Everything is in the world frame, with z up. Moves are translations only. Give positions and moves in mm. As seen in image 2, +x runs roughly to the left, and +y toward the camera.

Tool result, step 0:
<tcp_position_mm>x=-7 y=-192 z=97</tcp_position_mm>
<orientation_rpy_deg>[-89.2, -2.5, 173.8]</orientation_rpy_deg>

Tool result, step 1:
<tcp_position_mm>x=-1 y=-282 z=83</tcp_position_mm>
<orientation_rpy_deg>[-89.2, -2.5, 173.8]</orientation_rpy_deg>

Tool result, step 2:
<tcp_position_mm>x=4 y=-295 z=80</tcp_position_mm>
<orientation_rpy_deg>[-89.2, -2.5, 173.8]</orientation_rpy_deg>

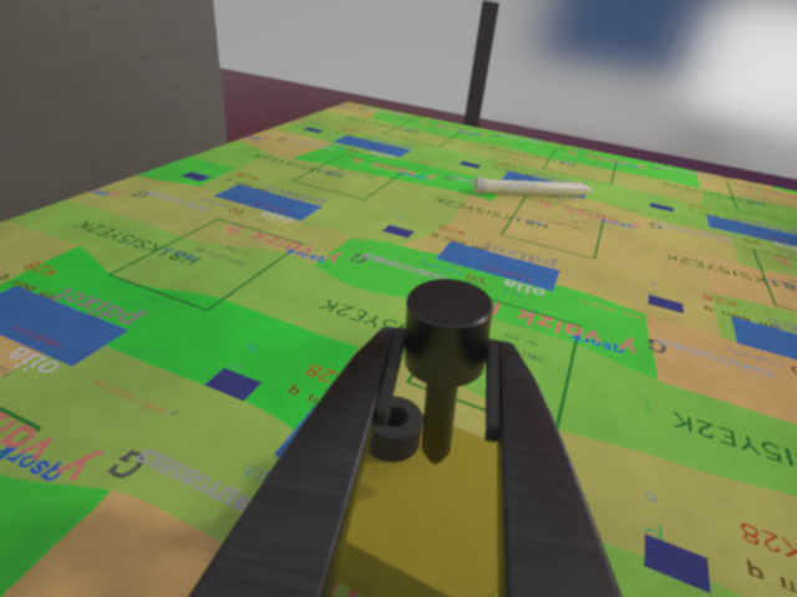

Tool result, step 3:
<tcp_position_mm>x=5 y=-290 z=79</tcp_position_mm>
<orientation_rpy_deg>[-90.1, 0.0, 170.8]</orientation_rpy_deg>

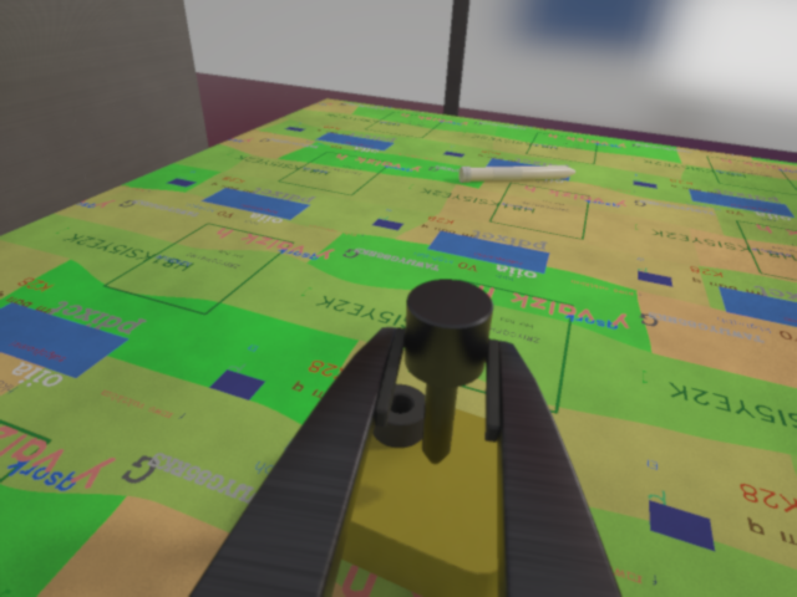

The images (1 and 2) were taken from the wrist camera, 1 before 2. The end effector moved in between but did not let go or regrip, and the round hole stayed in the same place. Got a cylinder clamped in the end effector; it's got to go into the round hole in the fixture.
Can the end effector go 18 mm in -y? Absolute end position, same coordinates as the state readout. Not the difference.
x=5 y=-308 z=79

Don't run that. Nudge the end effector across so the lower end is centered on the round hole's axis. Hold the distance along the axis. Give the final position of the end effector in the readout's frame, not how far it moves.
x=15 y=-315 z=79

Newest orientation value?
[-90.1, 0.0, 170.8]

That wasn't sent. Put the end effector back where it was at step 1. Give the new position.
x=-1 y=-282 z=83
